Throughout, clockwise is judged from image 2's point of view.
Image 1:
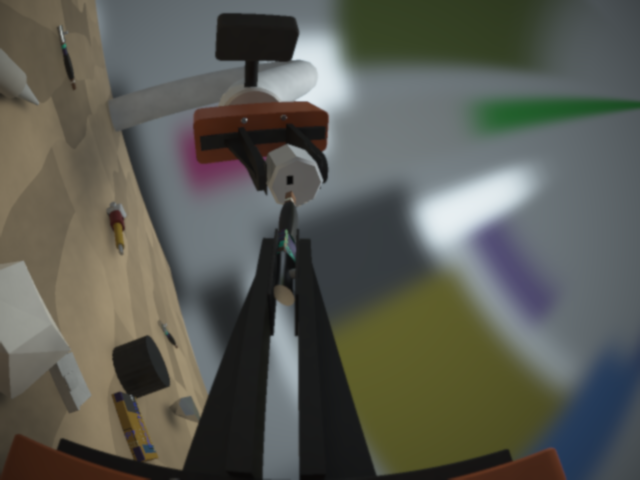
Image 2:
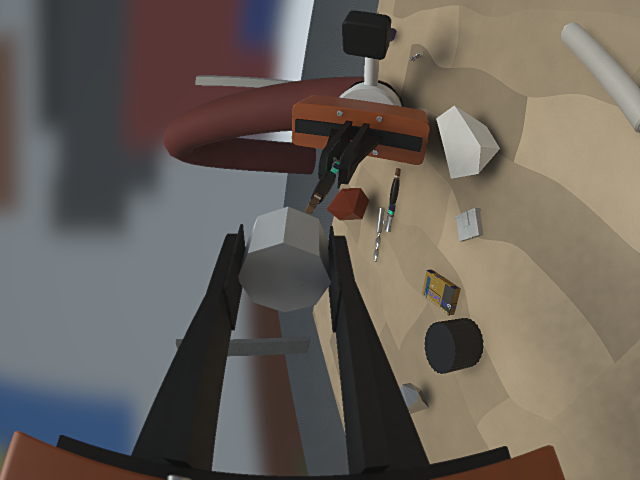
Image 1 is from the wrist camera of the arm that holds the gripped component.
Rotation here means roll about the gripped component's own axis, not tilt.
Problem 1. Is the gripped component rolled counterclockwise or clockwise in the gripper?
Clockwise
